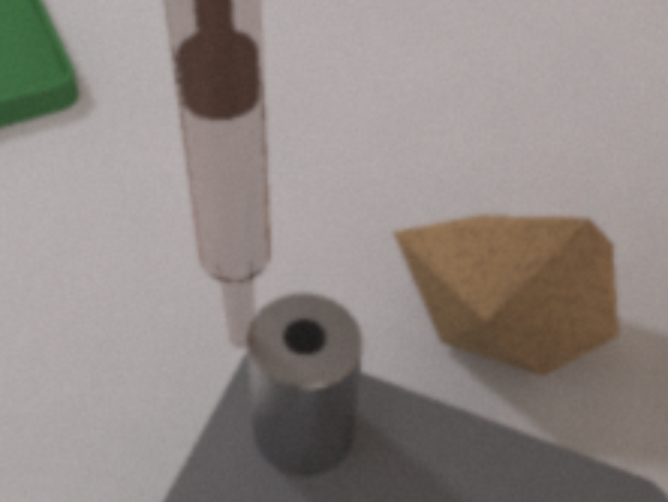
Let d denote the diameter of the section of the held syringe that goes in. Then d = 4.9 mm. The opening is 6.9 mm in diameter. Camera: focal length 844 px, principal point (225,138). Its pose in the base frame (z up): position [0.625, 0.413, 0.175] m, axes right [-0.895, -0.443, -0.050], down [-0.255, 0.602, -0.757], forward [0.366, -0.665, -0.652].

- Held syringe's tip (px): (241,337)
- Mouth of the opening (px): (304,336)
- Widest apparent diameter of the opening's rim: 44 px
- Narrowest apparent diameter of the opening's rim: 36 px
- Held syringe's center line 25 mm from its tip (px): (233,235)
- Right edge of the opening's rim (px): (326,336)
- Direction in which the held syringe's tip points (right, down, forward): [0.06, 0.72, 0.69]
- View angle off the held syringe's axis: 32.9°

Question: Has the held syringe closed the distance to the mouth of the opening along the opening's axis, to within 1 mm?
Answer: Yes
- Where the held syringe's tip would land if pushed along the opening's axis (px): (242,338)
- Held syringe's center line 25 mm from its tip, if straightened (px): (235,228)

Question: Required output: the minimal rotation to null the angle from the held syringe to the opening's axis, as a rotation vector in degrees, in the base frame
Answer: [3, 1, 0]

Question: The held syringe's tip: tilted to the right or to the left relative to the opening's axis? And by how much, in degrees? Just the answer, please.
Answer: 0.5° right

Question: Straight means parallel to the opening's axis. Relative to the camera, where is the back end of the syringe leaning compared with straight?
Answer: Toward the camera

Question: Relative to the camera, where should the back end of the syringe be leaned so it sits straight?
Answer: Away from the camera

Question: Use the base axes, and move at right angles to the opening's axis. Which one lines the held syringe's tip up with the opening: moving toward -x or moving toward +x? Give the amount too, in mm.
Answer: 9 mm -x
